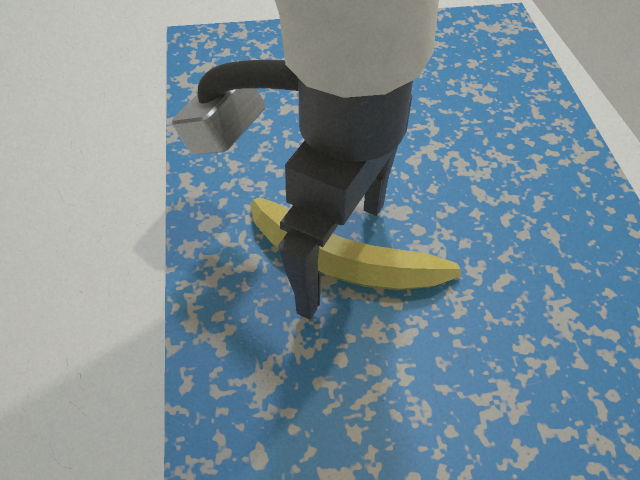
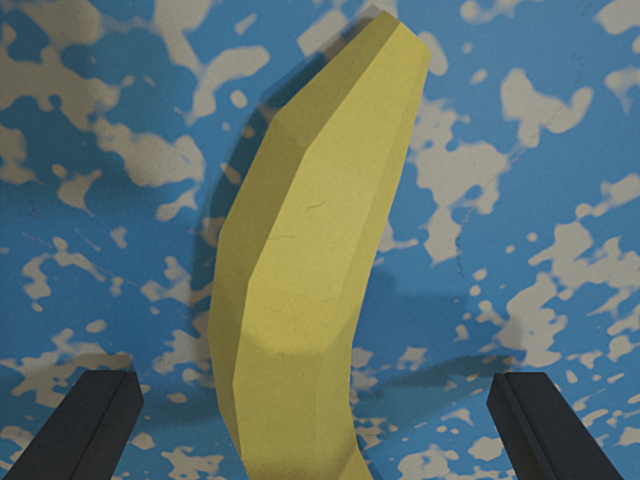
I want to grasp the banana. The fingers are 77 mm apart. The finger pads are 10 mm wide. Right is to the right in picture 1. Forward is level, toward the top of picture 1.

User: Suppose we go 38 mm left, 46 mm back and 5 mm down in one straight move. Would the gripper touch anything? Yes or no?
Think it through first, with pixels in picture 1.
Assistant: Path of the gripper's tip: [342, 255] to [277, 324]
Height above the table: 7 mm to 2 mm
After 32 mm, a finger hits the banana at [345, 241].
Answer: Yes
